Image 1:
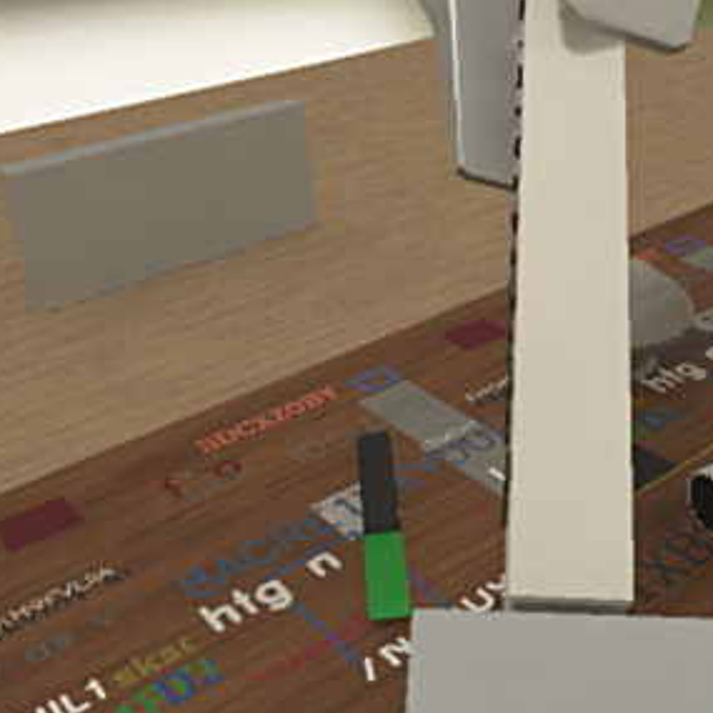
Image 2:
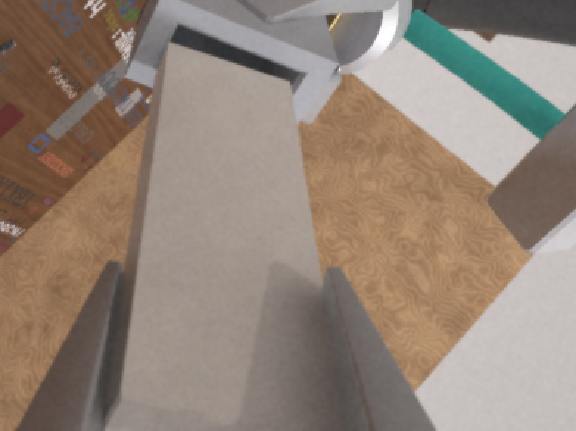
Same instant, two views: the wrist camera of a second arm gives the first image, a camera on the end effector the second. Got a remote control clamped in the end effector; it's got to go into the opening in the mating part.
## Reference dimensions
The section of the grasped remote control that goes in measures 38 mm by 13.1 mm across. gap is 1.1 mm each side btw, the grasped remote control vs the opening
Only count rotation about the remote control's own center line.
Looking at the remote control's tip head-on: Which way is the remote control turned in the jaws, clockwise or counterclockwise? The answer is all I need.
Counterclockwise
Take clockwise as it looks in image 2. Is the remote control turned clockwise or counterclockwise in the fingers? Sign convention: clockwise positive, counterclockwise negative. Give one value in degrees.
20.7
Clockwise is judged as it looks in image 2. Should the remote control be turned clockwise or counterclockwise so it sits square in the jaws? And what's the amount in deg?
20.7° counterclockwise
